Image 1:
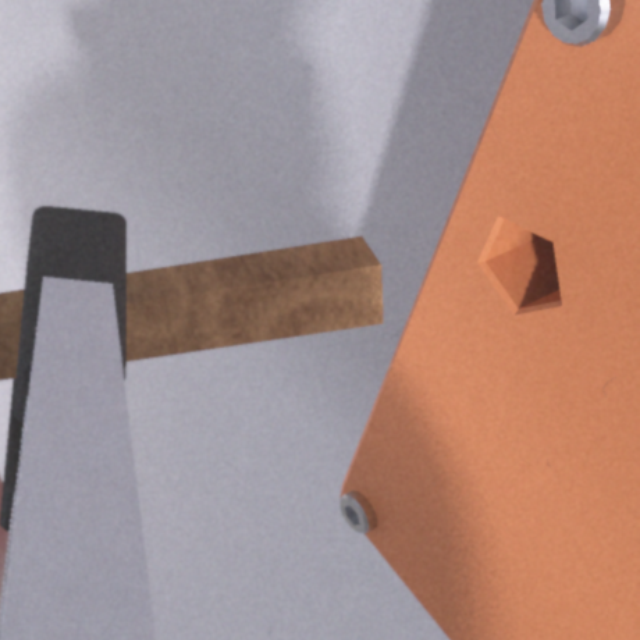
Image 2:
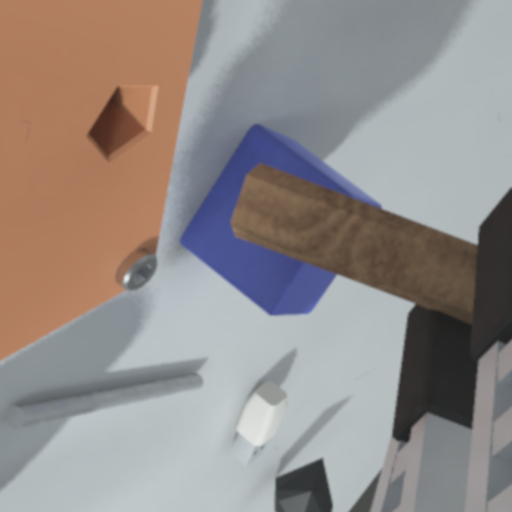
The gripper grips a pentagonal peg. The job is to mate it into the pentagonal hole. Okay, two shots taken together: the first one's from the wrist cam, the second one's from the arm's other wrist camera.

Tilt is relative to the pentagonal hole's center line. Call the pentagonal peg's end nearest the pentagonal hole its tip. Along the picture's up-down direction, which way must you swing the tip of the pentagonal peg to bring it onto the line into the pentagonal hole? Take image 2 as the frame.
Upward
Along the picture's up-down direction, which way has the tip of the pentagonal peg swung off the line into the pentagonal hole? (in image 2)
Downward
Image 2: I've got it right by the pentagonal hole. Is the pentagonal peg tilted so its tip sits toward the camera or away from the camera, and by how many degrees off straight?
Tip toward the camera, 13°
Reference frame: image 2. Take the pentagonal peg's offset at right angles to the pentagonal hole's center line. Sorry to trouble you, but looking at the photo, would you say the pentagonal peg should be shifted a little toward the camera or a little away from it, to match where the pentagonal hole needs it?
toward
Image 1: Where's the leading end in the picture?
(368, 285)
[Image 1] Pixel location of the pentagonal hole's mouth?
(519, 268)
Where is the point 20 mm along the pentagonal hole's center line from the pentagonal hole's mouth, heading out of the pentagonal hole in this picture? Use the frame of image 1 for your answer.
(333, 354)
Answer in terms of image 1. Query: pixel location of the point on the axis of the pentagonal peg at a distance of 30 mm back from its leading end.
(31, 336)
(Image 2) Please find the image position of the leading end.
(245, 199)
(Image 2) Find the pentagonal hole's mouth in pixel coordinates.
(125, 121)
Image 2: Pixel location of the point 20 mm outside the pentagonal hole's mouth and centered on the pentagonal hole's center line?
(269, 233)
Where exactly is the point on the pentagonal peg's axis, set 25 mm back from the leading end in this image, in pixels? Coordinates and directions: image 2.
(466, 282)
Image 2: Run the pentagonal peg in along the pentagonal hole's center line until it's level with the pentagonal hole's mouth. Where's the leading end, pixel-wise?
(149, 125)
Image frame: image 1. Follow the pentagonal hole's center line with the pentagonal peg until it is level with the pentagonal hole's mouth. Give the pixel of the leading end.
(497, 227)
